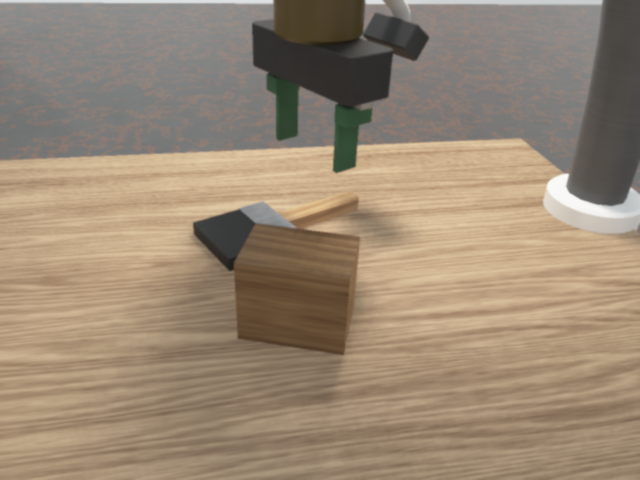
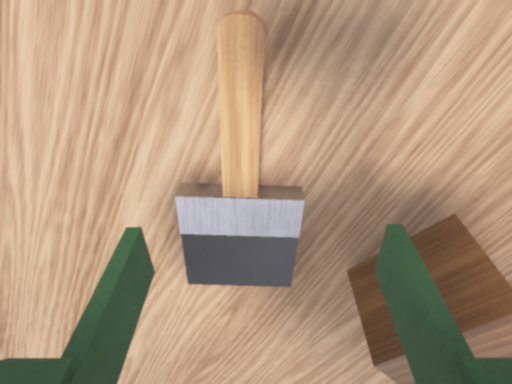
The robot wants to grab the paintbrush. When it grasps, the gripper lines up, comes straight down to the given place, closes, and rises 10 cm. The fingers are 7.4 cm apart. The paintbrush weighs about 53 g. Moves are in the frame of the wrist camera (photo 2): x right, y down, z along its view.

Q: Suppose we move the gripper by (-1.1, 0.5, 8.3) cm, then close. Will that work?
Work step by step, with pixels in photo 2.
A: Open fingertips: (177, 232) and (305, 231)
Their height above the table: 0.8 cm
Way in: clear.
The fingers overlap it by 0.5 cm from their tips.
Width at the pads: 6.7 cm
Once gripped, the pads press on it head-on.
Weight: about 53 g
Center of mass: (240, 208), 1.5 cm horizontally from the middle of where it's gripped
The pads can hold that.
Answer: Yes

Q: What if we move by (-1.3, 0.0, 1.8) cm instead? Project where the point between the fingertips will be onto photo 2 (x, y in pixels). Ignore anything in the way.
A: (226, 239)

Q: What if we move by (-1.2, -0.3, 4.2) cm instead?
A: (235, 225)

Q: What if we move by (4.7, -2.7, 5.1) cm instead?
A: (358, 172)

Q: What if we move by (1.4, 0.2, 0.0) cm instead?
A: (308, 253)
